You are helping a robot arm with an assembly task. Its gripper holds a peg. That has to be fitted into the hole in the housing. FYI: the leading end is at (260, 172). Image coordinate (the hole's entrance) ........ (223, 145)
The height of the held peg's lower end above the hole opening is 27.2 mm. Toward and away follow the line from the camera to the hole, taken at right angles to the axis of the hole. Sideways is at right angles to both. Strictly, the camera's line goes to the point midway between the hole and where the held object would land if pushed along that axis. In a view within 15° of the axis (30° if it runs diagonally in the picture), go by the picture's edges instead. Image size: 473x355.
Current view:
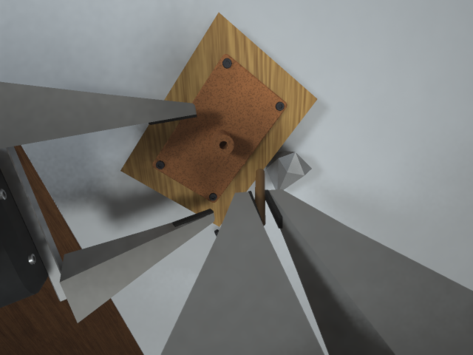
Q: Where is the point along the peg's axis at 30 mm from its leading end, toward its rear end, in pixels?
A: (259, 203)
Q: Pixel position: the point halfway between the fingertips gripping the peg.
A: (258, 194)
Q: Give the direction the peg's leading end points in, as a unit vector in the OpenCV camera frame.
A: [0.09, -0.57, 0.81]
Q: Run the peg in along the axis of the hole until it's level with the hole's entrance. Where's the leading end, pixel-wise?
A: (251, 160)
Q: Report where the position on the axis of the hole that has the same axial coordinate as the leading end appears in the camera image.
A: (227, 154)
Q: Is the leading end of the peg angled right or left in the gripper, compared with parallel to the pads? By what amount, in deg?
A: right, 11°
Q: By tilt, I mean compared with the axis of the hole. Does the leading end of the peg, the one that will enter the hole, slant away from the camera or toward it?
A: toward
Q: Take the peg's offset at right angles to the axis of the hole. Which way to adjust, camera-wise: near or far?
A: Near.
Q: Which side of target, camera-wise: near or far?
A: Far.
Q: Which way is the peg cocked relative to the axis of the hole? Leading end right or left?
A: right
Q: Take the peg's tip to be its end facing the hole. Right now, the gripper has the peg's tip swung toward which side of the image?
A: Right
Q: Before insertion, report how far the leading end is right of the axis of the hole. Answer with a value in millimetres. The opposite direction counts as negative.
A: 11.6
